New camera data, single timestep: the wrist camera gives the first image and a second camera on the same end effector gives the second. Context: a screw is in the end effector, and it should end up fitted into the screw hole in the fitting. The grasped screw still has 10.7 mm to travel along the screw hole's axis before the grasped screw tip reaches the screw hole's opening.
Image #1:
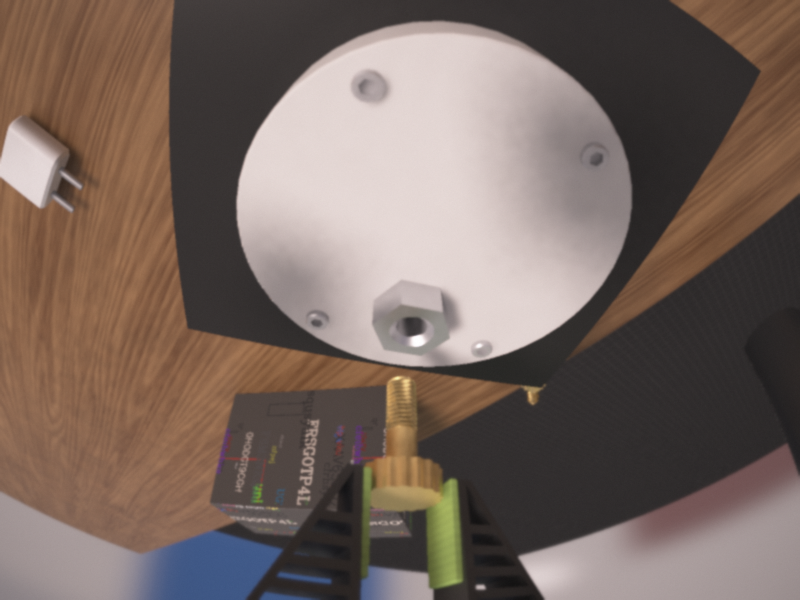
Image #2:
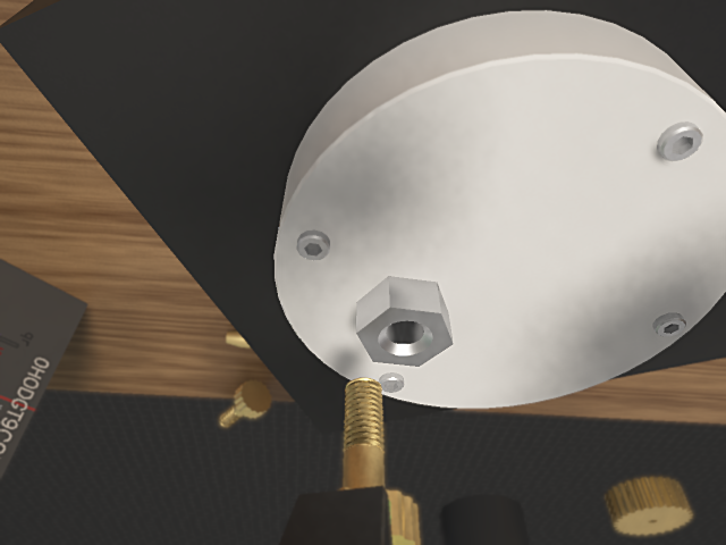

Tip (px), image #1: (401,384)
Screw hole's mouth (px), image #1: (411,332)
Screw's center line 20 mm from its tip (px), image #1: (401,450)
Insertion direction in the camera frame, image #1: [0.00, -0.70, 0.71]
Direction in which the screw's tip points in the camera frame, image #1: [0.00, -0.70, 0.71]
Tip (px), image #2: (363,387)
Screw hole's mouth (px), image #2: (405,338)
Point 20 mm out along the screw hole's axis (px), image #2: (411,418)
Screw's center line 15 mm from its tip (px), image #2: (363,453)
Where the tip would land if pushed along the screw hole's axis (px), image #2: (363,347)
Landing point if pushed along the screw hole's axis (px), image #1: (401,353)
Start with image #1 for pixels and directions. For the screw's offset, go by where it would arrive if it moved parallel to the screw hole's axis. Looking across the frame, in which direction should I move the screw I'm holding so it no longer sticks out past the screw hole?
To the right.
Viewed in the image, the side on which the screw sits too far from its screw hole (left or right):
Left
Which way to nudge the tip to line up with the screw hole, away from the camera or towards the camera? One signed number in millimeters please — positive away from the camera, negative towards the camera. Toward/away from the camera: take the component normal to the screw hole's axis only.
-9
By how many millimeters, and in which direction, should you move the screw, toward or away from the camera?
9 mm toward the camera
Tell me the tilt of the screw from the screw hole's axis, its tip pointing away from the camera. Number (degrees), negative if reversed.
0
